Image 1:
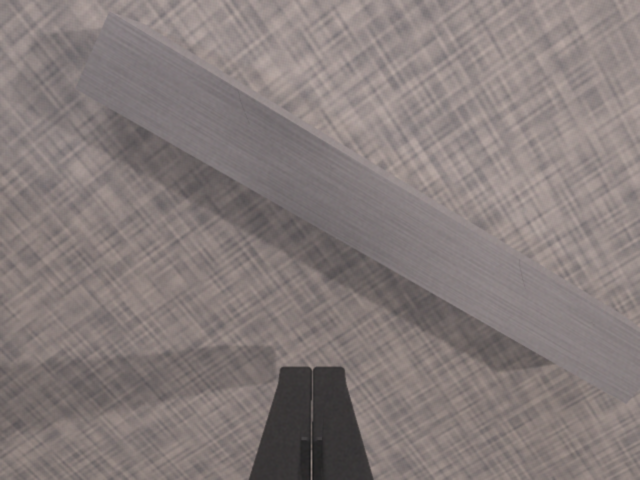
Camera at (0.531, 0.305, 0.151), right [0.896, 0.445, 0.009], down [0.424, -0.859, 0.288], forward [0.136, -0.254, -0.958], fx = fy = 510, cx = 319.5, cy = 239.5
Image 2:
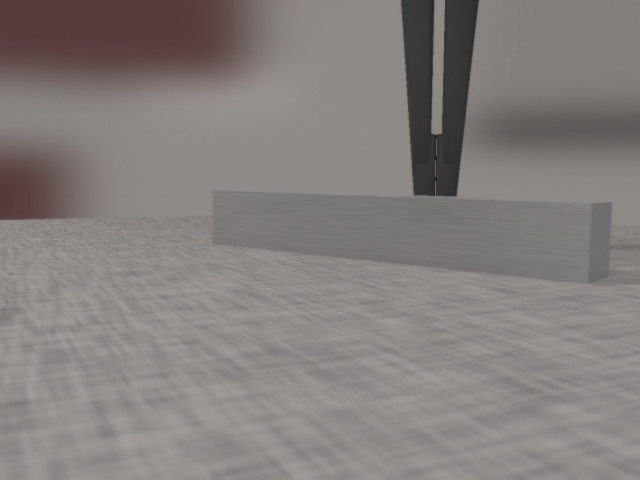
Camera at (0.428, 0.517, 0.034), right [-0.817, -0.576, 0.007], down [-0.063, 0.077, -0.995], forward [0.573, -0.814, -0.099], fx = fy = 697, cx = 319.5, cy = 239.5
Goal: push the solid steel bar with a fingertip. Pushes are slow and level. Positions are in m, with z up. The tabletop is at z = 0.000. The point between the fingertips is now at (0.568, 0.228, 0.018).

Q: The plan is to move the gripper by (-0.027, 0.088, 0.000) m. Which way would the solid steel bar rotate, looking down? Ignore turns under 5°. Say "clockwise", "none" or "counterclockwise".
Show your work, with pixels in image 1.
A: The push goes from (312, 386) to (373, 60).
In image 1, it goes mostly up.
The center of mass is at (391, 219). Projected to the push's height, it's at (394, 224).
The push's line passes left of the center of mass.
Pushing up, left of the center of mass, turns it clockwise.
Answer: clockwise
